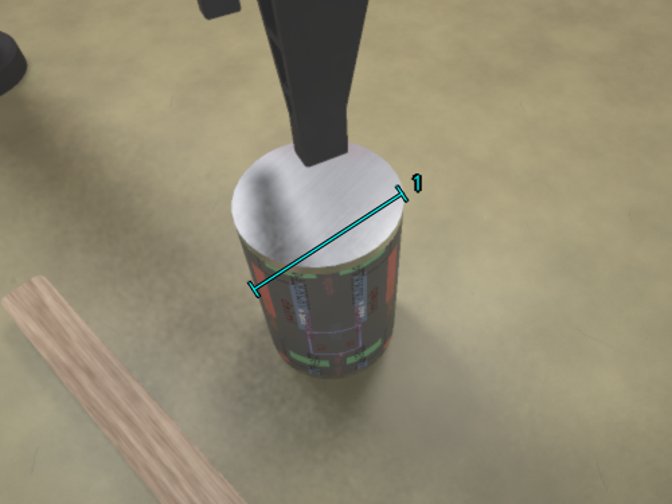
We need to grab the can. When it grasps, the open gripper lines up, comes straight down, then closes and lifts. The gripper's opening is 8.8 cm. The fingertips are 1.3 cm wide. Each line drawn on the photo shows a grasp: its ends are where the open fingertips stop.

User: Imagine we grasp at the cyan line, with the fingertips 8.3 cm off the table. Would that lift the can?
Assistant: Yes.
